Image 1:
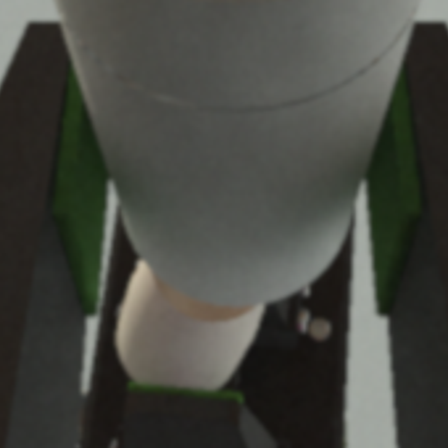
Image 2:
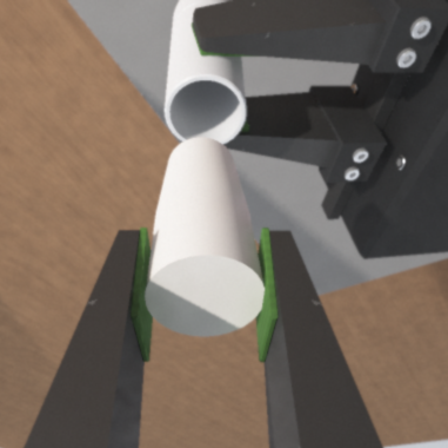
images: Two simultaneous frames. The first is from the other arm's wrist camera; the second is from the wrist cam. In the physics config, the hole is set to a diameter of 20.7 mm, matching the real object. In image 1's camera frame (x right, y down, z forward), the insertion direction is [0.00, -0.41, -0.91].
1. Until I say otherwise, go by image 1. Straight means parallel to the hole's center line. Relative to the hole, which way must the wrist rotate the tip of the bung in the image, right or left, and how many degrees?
Left, 9 degrees

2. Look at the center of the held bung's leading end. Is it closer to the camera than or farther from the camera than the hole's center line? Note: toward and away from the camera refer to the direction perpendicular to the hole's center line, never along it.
farther

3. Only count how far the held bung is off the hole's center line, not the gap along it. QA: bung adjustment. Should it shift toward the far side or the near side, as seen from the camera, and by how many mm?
Near side, 1.5 mm

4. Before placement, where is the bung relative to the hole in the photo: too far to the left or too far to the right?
It's too far to the left.

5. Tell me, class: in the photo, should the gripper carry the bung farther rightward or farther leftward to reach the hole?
It should carry it farther rightward.

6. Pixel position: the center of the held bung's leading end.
(213, 260)

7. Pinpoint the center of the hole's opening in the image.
(237, 195)

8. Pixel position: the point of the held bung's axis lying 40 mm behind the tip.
(182, 332)

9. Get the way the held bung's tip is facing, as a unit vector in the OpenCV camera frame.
[0.15, -0.41, -0.90]

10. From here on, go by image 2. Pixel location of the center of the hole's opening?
(205, 114)

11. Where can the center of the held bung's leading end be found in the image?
(201, 168)

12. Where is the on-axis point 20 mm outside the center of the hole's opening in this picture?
(205, 159)

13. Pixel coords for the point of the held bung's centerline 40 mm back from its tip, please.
(204, 286)

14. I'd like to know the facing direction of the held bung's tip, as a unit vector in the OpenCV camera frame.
[-0.03, -0.72, 0.70]

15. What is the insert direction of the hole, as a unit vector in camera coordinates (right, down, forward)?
[0.00, -0.81, 0.58]

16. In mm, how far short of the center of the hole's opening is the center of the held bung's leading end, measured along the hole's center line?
27.2 mm

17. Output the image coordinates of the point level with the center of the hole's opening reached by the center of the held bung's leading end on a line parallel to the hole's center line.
(202, 104)

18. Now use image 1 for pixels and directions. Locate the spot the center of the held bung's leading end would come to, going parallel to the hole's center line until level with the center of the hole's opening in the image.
(207, 182)

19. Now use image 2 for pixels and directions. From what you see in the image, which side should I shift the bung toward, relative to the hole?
The right

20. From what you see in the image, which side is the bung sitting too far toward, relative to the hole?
The left
